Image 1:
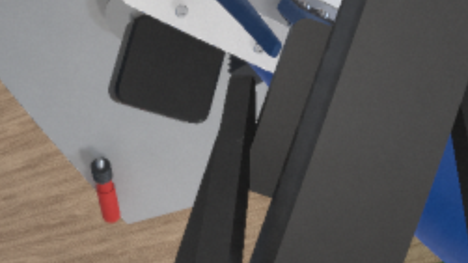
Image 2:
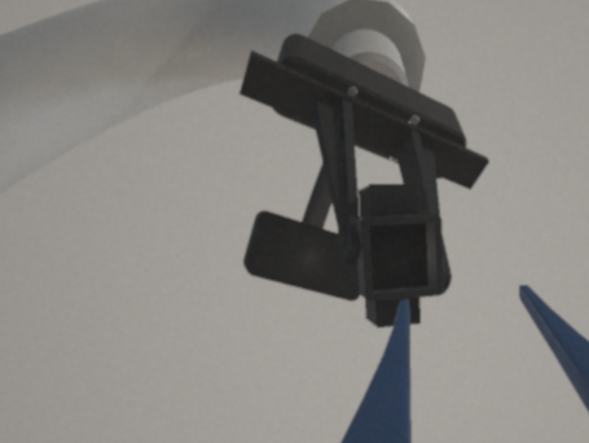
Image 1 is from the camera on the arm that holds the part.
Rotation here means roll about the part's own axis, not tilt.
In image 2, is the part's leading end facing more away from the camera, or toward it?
Toward
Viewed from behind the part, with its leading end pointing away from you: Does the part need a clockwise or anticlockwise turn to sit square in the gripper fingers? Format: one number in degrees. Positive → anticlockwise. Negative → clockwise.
+20
